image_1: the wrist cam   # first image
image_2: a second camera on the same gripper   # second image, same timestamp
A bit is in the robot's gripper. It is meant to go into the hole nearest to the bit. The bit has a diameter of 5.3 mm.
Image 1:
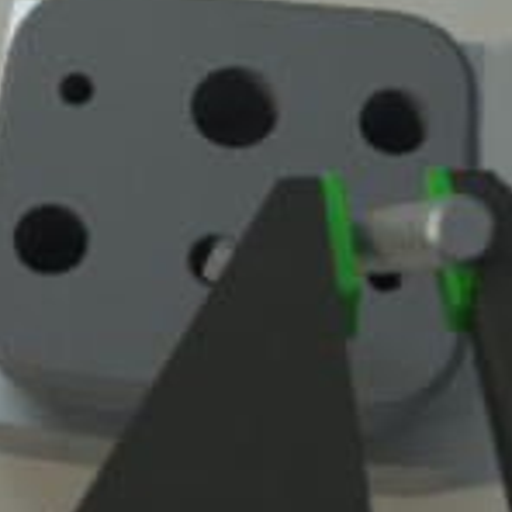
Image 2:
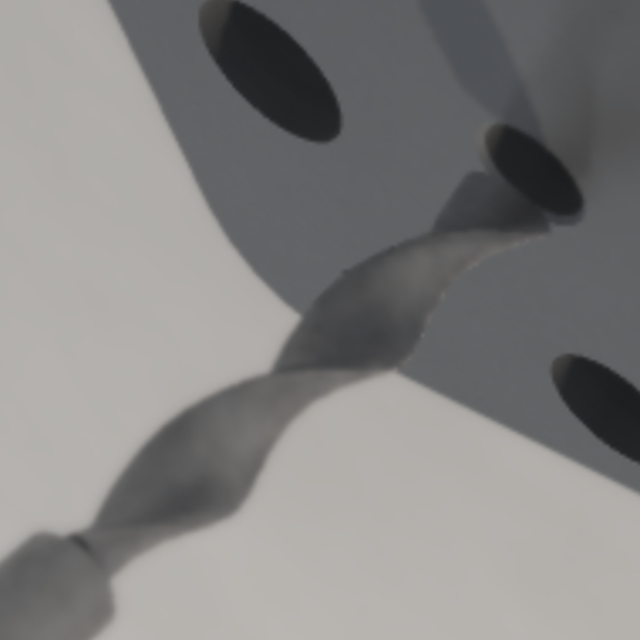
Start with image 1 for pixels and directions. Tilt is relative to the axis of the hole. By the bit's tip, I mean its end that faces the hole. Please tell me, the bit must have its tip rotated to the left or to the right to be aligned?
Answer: To the right.
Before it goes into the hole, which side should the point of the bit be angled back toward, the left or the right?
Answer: It should be angled back toward the right.
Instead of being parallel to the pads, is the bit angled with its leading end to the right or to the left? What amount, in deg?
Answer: Left, 15.6°
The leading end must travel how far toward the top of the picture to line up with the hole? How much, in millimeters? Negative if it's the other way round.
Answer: 0.6
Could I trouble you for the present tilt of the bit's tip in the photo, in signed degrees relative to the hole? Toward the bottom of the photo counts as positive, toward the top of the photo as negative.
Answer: -11.6°
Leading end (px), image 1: (219, 260)
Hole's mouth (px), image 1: (217, 260)
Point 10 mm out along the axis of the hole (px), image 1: (218, 238)
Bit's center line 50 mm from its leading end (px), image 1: (397, 239)
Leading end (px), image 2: (507, 204)
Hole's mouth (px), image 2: (529, 174)
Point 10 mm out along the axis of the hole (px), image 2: (401, 306)
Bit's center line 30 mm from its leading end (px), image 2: (135, 524)
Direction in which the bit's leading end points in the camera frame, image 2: [0.68, -0.53, 0.50]
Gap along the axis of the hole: 2.3 mm
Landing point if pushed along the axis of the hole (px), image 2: (536, 174)
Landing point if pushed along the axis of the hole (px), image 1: (219, 264)
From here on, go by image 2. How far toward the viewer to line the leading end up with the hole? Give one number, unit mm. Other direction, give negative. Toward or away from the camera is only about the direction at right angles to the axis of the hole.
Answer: -0.6
